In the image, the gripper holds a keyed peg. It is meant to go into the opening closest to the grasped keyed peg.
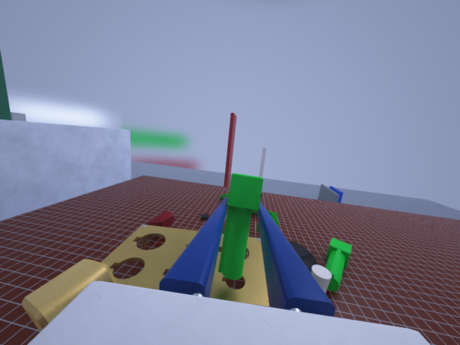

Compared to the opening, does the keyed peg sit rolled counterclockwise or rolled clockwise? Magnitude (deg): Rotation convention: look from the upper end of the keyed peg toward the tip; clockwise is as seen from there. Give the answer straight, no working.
2° clockwise
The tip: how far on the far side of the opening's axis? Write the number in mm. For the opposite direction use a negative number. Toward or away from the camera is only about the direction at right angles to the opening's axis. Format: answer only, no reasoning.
-9.0
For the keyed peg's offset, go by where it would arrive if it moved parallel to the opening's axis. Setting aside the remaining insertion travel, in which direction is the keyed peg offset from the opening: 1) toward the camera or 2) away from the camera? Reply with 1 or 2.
1
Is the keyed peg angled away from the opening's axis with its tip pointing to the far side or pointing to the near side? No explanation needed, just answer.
Near side
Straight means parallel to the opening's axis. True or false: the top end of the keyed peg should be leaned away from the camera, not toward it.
False
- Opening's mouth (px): (235,280)
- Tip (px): (231,273)
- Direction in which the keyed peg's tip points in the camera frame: [-0.15, 0.99, 0.01]
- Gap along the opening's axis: 17.0 mm
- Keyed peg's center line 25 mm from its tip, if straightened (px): (234,252)
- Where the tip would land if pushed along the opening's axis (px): (230,286)
